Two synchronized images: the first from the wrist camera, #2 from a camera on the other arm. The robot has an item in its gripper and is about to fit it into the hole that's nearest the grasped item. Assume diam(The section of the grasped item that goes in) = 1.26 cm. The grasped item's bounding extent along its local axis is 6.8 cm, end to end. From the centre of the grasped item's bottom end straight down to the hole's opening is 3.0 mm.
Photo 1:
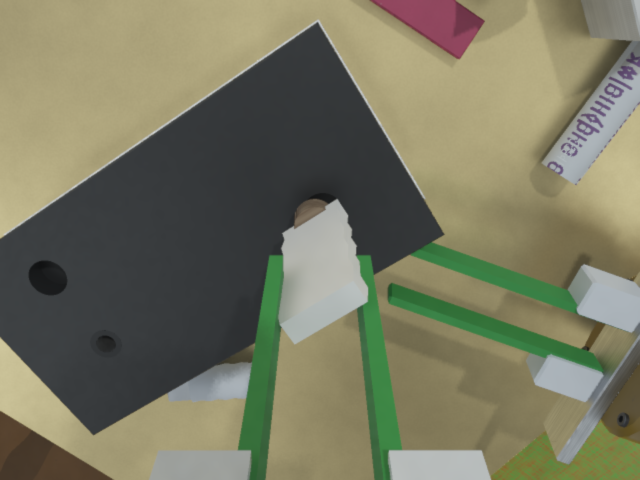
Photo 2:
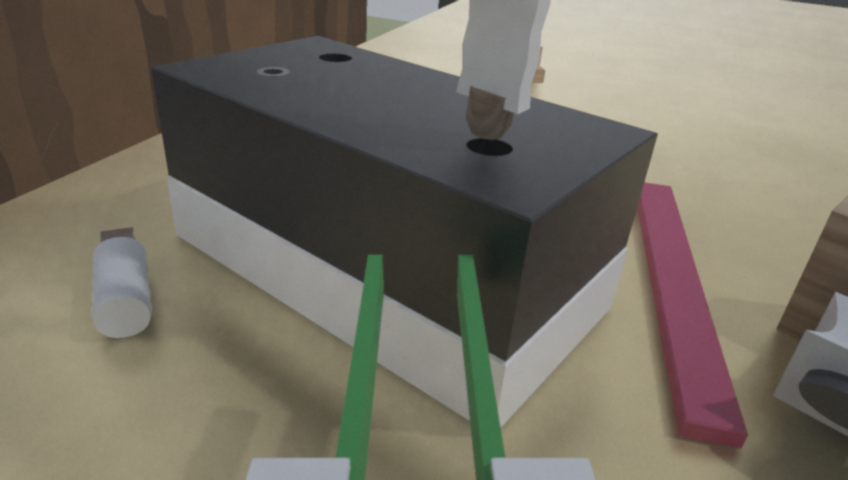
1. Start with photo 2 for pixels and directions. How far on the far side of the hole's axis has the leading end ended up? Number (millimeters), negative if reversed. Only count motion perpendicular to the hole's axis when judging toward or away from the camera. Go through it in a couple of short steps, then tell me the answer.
Photo 2: leading end at (486, 132), hole at (489, 146)
Photo 1: leading end at (314, 215), hole at (322, 212)
Let g be the gap along the axis, d the offset away from photo 2's camera, and s the offset to the right in photo 2
s ≈ -1.2 mm
In photo 2 it looks 3.7 mm out along the axis: 0.93 g + 0.37 d = 3.7
In photo 1 it looks -2.7 mm across the axis (right is positive): -0.89 d + 0.47 s = -2.7
Solving: g = 3.0 mm, d = 2.4 mm
=> 2.4
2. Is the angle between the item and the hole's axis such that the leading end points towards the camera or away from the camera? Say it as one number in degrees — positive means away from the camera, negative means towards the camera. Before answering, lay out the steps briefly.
If it were straight, the item would be seen about 69° from end-on
It's seen about 68° from end-on
Its rear end leans 69 - 68 = 1° towards the camera, so its leading end points away from the camera
=> 1
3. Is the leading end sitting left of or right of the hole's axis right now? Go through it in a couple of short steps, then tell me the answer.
Leading end at (486, 132), hole at (489, 146)
Gap along the axis ≈ 3.0 mm
Pushed straight in, it lands at (485, 142)
Its miss has a component of 4.5 px left
Scale that way ≈ 3.66 px/mm
Offset = 4.5 / 3.66 = 1.2 mm
=> Left
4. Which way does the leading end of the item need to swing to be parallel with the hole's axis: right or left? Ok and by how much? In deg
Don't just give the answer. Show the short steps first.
Leading end at (486, 132)
30 mm back along its center line: (505, 19)
If it were straight, that would be at (501, 18)
The difference has a component of 4.0 px right
At about 4.06 px/mm, that's 4.0 / 4.06 = 1.0 mm
Its rear end leans asin(1.0 / 30) = 2° that way, so its leading end points left
=> Right, 2°
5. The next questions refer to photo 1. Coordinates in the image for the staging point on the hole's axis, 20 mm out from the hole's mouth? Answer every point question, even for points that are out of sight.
(323, 233)
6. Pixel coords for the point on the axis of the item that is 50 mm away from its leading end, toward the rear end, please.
(320, 278)
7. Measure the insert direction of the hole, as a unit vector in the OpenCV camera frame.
[0.00, -0.36, 0.93]
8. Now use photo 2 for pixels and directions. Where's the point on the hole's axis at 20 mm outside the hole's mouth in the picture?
(499, 73)
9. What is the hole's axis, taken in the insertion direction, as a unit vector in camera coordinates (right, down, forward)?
[-0.07, 0.85, 0.52]
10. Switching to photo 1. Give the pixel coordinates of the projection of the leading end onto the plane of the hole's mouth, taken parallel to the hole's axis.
(314, 212)
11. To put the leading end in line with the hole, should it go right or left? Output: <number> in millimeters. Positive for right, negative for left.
2.7
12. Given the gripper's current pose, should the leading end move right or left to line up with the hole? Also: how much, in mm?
Right, 2.7 mm
